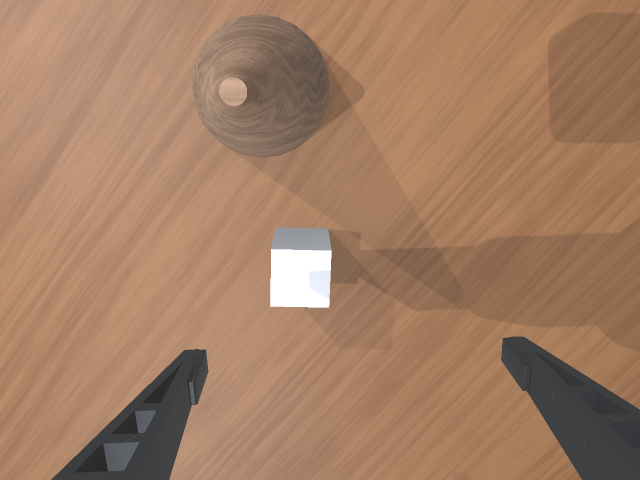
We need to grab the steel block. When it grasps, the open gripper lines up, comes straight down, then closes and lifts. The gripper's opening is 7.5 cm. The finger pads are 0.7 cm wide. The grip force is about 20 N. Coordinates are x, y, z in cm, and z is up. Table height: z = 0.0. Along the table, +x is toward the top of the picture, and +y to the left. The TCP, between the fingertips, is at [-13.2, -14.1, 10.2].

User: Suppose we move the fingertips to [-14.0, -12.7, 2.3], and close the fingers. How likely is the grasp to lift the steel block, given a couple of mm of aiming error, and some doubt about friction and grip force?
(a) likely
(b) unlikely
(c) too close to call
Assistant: a

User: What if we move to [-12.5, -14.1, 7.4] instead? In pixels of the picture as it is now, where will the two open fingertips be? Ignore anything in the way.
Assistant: [223, 292] and [470, 283]

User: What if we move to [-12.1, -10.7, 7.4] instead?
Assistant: [104, 280] and [356, 271]
